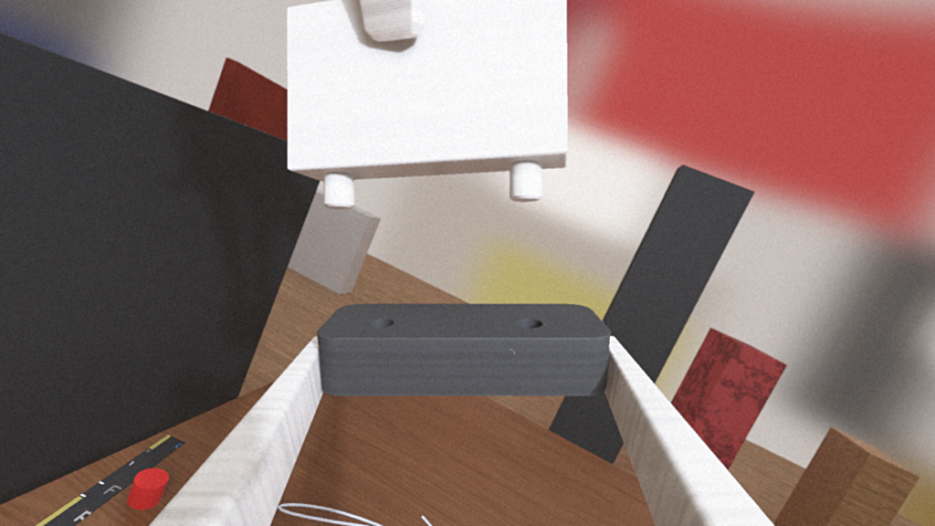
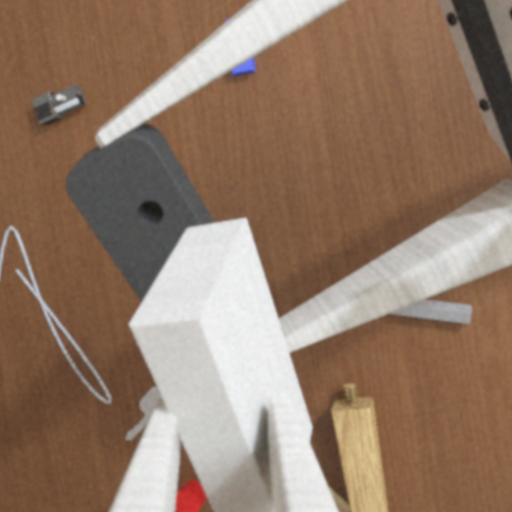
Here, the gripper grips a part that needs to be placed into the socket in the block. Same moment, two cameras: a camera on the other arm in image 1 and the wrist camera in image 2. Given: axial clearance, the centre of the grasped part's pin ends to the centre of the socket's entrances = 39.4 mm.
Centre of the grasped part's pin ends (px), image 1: (427, 204)
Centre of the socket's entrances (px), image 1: (455, 323)
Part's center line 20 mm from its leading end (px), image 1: (427, 121)
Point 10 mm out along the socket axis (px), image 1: (454, 292)
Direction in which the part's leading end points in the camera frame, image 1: [0.01, 1.00, -0.01]
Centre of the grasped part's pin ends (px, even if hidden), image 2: (261, 315)
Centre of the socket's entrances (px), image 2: (188, 272)
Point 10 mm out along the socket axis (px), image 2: (185, 286)
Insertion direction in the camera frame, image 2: [0.04, -0.45, 0.89]
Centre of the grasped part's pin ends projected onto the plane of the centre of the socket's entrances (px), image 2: (260, 255)
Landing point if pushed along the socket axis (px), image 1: (430, 355)
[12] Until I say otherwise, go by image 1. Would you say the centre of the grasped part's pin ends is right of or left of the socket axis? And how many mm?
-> 7.0 mm left
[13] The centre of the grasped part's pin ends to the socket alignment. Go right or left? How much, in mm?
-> 7.0 mm right
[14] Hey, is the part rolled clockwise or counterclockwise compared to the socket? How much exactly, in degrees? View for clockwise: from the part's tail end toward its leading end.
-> 12 deg clockwise
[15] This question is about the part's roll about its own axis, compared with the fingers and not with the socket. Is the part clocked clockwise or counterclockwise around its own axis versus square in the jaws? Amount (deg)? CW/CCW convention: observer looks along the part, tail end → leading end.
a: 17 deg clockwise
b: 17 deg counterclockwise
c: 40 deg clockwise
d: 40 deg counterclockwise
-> b
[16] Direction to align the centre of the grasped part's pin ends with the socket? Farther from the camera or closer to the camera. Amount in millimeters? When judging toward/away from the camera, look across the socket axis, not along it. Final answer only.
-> 23.2 mm farther
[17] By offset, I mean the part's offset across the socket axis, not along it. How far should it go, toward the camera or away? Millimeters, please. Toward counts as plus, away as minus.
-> -23.2 mm
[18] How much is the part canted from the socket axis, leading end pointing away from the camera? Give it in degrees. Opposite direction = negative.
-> -13
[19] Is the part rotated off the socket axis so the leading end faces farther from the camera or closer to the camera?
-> Closer
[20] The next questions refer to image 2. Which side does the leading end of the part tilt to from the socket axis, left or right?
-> Right
